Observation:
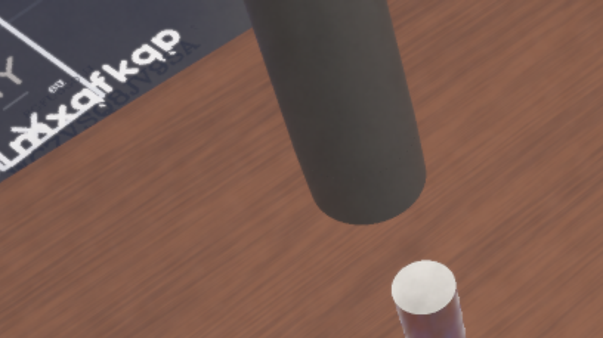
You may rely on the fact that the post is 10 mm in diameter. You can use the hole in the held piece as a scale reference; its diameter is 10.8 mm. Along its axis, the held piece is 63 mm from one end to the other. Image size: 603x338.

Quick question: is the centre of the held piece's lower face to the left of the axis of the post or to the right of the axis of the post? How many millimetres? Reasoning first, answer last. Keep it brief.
Bottom at (368, 179), post at (423, 287)
Gap along the axis ≈ 23.0 mm
Pushed straight on, it lands at (397, 278)
Its miss has a component of 22.8 px to the left
Scale that way ≈ 6.46 px/mm
Offset = 22.8 / 6.46 = 3.5 mm
Answer: Left, 3.5 mm

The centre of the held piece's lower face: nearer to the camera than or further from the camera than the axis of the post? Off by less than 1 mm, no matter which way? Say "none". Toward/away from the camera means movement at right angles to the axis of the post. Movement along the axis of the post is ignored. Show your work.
Bottom at (368, 179), post at (423, 287)
Gap along the axis ≈ 23.0 mm
Pushed straight on, it lands at (397, 278)
Its miss has a component of 15.3 px further from the camera
Scale that way ≈ 5.3 px/mm
Offset = 15.3 / 5.3 = 2.9 mm
Answer: Further

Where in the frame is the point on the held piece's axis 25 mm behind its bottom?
(323, 24)

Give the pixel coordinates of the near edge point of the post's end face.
(431, 313)

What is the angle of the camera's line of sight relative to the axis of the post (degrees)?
35 deg

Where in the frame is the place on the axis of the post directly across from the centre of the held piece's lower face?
(399, 189)
